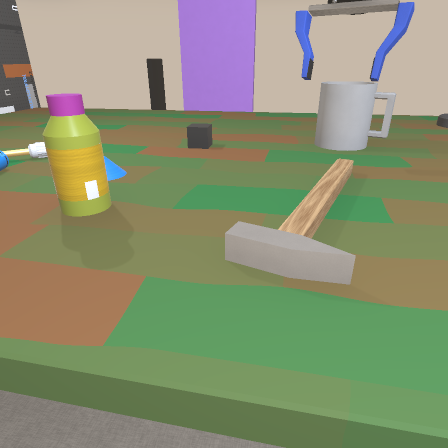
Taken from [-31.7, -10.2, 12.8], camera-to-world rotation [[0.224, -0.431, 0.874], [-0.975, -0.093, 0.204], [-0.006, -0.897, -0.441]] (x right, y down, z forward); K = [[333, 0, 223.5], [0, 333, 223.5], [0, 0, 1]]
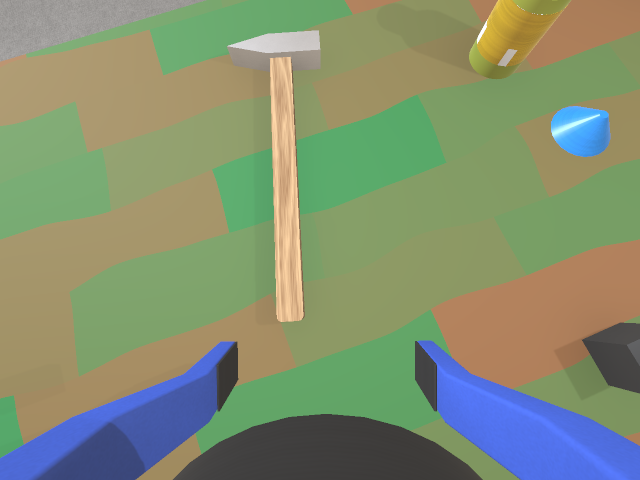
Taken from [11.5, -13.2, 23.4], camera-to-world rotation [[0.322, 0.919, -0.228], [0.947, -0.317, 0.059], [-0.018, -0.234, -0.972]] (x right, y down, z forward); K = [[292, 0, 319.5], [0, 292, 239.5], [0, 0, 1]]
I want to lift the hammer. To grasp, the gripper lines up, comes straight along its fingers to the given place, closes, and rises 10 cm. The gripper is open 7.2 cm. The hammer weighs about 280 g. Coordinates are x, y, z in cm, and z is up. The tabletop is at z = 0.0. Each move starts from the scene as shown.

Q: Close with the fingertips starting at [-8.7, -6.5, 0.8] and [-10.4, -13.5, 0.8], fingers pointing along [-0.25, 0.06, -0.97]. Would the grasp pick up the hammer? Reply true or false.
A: true

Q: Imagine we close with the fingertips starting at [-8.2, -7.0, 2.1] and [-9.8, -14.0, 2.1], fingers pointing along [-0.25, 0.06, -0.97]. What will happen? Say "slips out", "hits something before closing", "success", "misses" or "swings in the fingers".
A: misses

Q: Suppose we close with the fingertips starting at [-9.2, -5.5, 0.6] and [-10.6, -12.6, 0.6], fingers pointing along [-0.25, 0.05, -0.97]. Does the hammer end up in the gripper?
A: Yes.

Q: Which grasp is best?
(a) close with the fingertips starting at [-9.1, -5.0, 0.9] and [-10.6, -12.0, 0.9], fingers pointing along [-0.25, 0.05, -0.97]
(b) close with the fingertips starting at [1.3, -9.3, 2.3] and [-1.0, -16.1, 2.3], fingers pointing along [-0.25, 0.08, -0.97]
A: (a)

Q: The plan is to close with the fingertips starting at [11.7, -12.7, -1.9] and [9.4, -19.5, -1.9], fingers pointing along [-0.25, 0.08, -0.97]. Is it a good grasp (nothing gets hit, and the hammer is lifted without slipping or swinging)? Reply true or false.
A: false

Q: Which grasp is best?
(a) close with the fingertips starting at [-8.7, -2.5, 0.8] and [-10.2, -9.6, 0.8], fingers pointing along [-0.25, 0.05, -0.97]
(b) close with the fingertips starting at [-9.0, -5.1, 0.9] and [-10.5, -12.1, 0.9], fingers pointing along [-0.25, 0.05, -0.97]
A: (b)

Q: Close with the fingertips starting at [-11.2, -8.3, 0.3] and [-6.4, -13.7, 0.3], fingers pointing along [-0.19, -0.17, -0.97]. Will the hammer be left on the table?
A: Yes
